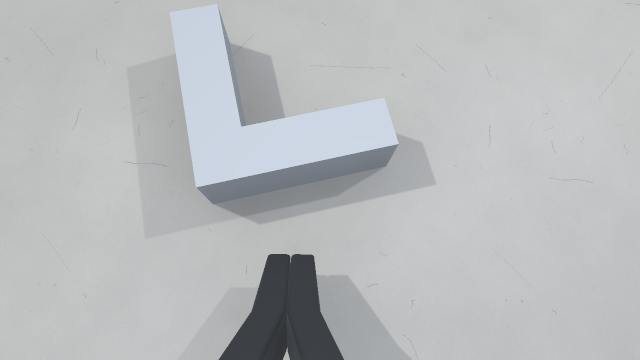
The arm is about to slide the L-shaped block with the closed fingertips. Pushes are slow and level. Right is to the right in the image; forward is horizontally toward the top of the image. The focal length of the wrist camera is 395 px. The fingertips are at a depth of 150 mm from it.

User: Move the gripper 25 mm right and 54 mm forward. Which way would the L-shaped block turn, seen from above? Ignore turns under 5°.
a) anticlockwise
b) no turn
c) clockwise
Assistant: a
